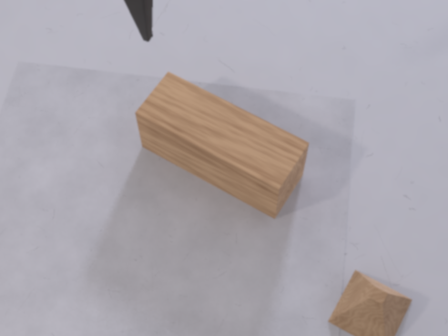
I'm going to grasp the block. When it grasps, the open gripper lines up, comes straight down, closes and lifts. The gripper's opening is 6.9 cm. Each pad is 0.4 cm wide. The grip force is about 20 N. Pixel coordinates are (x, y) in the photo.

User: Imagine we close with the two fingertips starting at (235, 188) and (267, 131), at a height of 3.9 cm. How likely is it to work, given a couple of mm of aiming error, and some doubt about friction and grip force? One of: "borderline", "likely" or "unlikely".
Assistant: likely
